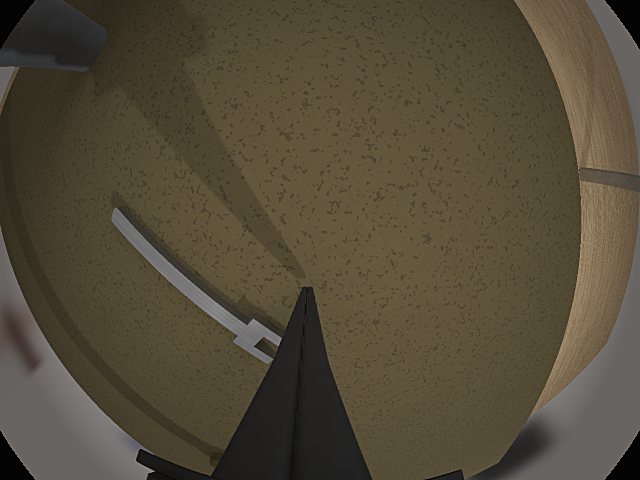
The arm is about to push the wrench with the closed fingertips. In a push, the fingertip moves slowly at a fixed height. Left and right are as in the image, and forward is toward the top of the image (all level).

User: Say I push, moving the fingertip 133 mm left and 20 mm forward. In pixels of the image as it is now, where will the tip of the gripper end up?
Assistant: [135, 253]

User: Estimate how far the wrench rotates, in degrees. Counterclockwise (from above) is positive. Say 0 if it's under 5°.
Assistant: 14

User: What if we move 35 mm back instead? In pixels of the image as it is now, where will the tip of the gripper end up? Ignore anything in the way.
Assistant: [309, 333]

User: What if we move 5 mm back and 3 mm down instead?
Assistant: [308, 292]
